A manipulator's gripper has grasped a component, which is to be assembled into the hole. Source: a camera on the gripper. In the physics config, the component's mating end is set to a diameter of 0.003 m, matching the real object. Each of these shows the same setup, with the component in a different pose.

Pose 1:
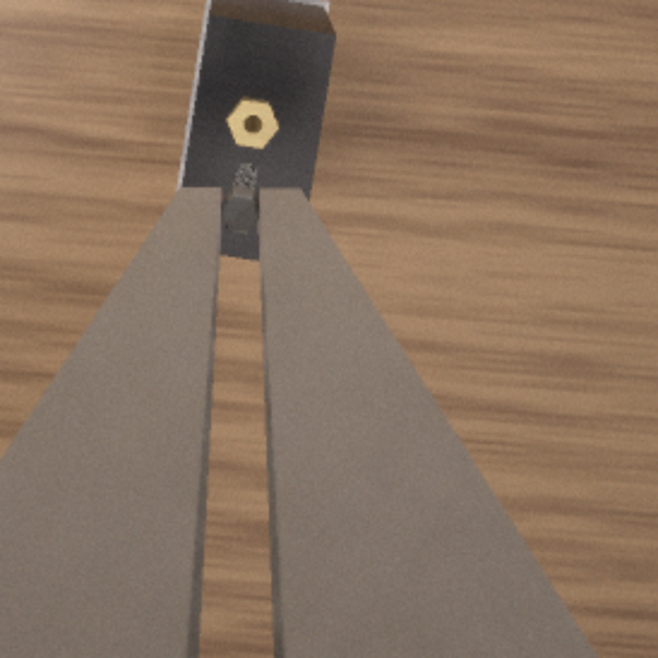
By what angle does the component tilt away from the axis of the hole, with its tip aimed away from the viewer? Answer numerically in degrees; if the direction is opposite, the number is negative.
+9
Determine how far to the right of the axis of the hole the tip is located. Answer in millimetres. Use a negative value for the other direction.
-1.1

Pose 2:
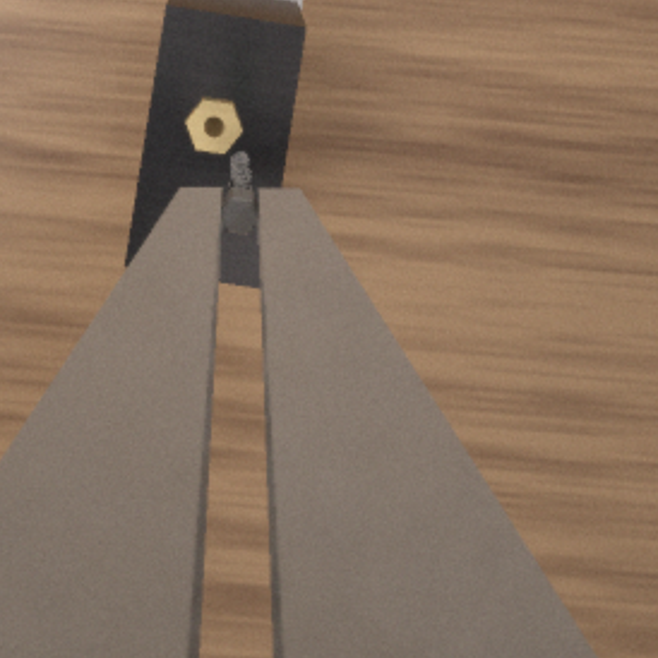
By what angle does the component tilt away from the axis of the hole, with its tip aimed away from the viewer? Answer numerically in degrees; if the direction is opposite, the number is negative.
0
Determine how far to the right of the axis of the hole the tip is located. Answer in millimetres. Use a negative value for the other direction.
+4.3

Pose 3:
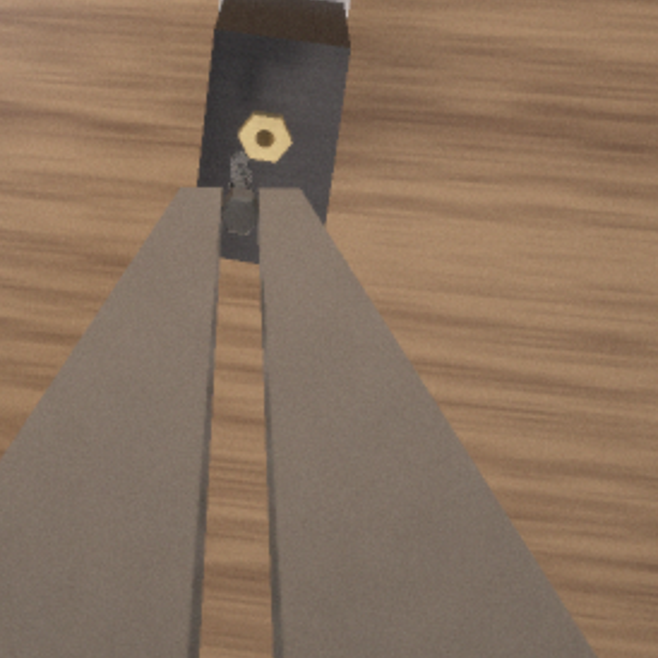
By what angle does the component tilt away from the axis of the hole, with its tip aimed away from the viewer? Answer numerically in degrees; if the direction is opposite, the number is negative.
+10
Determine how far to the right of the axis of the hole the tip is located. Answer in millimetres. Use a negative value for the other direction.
-3.5

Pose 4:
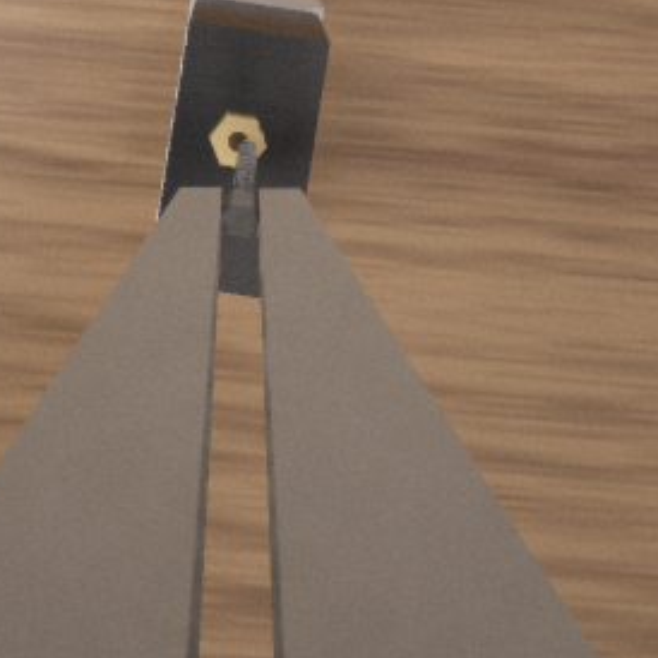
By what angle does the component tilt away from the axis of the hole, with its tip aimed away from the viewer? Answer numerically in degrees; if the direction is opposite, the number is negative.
-7
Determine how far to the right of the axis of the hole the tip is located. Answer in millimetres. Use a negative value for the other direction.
+1.5

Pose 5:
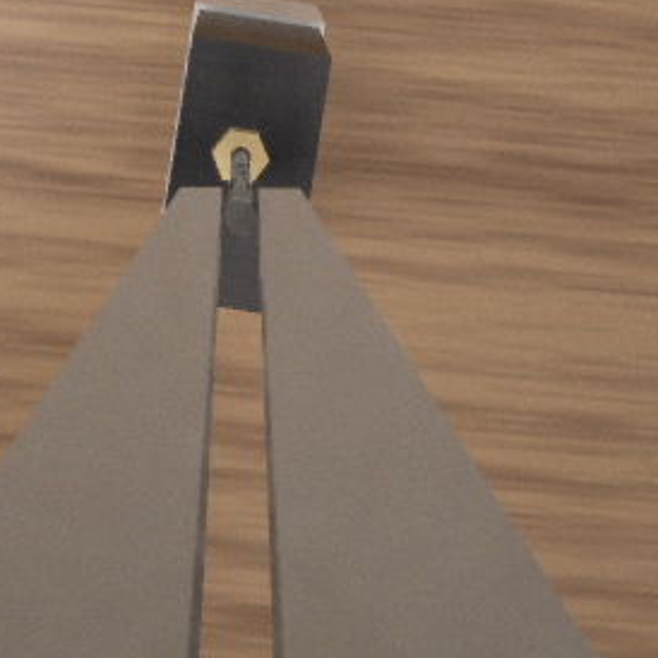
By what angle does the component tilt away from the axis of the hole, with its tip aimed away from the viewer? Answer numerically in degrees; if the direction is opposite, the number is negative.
0
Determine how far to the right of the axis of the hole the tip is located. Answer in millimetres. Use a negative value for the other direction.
0.0

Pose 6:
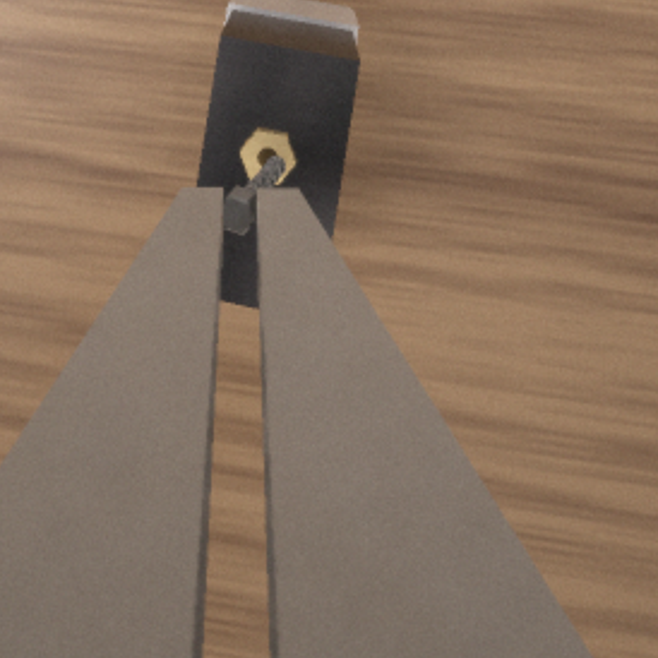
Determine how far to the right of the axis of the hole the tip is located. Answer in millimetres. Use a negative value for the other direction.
+1.6

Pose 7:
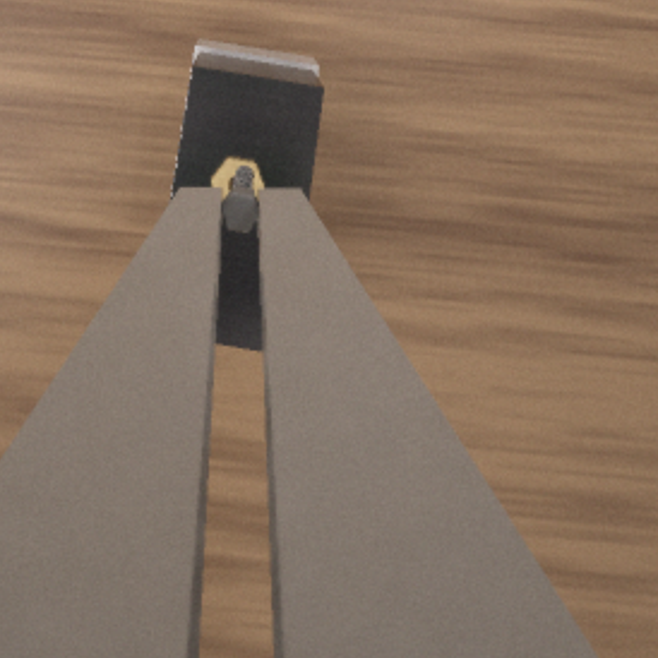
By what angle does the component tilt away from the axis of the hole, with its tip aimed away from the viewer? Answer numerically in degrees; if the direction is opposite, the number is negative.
0
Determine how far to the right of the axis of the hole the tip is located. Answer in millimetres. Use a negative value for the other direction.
+1.0
